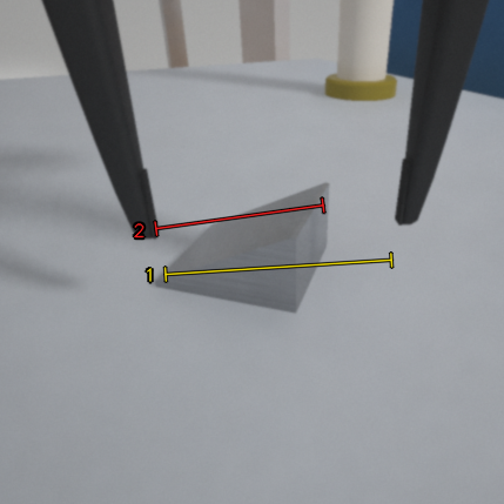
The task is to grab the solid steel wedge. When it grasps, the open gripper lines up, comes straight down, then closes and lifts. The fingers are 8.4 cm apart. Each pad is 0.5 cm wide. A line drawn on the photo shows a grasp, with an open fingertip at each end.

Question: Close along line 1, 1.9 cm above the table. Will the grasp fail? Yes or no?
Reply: Yes
